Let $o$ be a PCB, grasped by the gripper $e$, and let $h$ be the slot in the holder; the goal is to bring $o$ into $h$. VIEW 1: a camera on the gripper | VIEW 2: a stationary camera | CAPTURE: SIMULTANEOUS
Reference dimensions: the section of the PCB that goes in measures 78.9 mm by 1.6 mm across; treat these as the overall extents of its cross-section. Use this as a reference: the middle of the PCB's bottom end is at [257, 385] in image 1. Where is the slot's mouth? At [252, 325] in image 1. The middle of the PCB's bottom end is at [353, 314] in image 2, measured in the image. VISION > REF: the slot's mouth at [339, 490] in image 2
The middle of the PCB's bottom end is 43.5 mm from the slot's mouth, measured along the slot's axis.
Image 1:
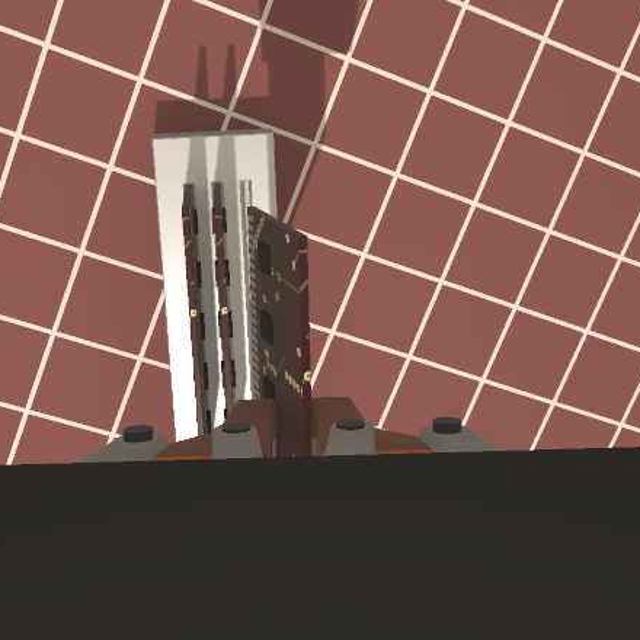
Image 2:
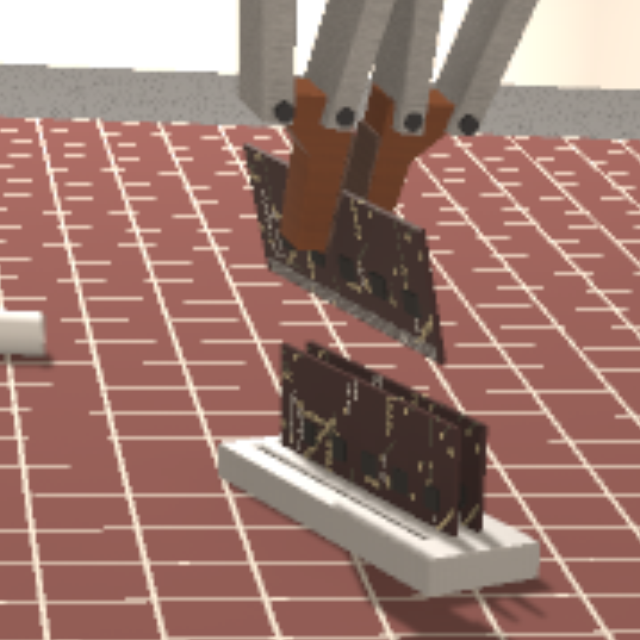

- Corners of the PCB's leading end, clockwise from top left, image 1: [247, 215], [254, 214], [266, 541], [259, 543]
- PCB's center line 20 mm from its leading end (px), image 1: [287, 424]
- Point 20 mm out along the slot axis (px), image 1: [256, 354]
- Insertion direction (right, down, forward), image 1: [-0.13, -0.22, 0.97]
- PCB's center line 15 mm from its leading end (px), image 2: [342, 253]
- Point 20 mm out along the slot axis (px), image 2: [341, 409]
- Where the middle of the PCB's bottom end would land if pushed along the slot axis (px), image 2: [349, 493]
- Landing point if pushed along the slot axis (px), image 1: [249, 314]
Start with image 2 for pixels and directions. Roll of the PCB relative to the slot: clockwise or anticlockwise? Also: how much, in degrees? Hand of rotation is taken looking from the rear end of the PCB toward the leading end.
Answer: Clockwise, 1°
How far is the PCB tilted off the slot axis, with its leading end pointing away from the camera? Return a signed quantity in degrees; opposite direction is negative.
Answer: 9
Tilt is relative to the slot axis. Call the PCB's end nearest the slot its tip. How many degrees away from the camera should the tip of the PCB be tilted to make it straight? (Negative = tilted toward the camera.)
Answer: -9°
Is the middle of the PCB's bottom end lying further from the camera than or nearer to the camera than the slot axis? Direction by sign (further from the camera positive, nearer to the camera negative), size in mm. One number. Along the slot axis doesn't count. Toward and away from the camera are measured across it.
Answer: -2
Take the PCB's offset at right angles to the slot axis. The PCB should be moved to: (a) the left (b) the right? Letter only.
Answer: a
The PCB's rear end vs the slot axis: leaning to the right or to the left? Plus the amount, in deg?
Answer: Left, 11°
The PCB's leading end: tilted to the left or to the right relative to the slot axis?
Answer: Right
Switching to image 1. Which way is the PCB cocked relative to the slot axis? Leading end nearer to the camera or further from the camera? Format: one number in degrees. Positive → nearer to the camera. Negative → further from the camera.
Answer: -1
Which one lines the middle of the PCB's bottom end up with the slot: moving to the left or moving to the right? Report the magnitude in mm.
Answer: Right, 1 mm
